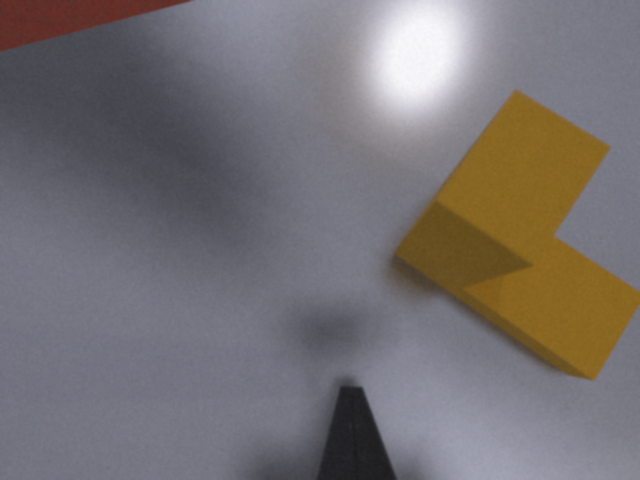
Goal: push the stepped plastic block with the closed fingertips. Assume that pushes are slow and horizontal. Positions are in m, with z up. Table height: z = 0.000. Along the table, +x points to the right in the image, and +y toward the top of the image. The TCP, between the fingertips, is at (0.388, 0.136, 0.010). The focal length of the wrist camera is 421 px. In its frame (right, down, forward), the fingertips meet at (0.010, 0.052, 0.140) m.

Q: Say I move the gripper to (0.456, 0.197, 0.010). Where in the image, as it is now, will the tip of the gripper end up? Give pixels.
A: (539, 219)

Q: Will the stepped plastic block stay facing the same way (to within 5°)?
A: No.
